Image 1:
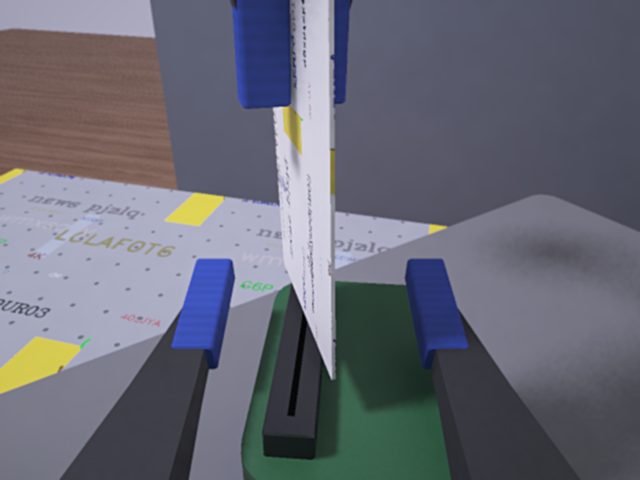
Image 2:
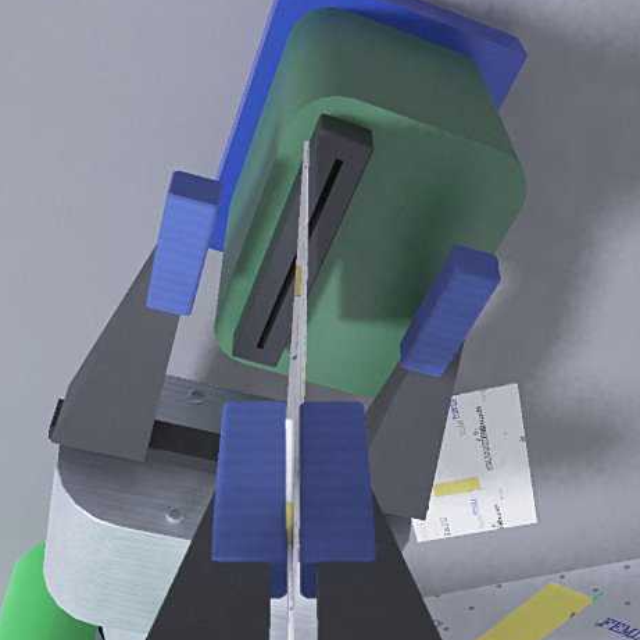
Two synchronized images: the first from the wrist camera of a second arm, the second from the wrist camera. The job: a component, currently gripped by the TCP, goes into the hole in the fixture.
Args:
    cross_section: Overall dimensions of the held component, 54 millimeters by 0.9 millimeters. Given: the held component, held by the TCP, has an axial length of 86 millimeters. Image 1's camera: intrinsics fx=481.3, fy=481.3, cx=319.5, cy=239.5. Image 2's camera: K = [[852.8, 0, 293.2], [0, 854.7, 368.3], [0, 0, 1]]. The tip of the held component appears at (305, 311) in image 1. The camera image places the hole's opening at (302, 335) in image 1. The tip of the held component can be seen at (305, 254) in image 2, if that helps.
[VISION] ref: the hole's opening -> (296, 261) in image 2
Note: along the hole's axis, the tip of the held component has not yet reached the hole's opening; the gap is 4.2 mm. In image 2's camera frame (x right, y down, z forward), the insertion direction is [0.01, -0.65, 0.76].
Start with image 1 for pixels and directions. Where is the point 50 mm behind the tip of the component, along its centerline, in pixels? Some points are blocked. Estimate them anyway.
(298, 142)

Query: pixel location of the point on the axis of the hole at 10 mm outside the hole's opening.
(302, 307)

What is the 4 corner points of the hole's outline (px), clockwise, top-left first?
(307, 278), (313, 279), (295, 414), (287, 414)

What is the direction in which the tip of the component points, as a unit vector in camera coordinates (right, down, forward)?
[0.02, 0.86, 0.50]

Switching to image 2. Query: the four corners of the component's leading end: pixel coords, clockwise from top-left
(304, 147), (308, 147), (306, 345), (302, 345)

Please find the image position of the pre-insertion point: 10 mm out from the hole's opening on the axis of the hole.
(296, 286)

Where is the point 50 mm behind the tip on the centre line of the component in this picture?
(298, 398)

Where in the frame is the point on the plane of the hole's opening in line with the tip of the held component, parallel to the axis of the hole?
(305, 244)

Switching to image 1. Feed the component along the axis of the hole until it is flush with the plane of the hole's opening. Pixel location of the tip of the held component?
(305, 323)

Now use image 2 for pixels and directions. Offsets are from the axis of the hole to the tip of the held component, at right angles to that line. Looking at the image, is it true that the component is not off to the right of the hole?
No

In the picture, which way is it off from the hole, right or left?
right

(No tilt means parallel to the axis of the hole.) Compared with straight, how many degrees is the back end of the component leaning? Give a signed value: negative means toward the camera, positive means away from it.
-2°

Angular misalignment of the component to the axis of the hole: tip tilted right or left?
right

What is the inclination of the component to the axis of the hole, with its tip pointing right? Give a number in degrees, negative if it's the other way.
2

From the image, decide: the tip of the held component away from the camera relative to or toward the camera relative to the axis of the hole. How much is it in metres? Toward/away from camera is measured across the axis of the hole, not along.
toward, 0.005 m

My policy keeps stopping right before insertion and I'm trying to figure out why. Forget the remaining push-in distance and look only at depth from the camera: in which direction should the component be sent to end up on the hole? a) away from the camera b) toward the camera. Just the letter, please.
a

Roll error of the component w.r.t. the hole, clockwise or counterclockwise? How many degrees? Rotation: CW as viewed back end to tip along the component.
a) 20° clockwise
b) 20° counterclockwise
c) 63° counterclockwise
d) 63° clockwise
b

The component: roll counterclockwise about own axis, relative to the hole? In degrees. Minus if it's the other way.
20

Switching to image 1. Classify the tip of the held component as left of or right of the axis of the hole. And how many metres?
right, 0.001 m

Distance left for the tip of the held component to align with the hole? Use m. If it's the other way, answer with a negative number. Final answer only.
0.001

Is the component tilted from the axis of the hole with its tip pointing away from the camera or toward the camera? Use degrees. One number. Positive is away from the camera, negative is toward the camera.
-1

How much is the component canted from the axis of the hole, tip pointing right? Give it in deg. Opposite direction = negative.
2

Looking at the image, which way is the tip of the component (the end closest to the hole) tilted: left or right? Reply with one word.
right
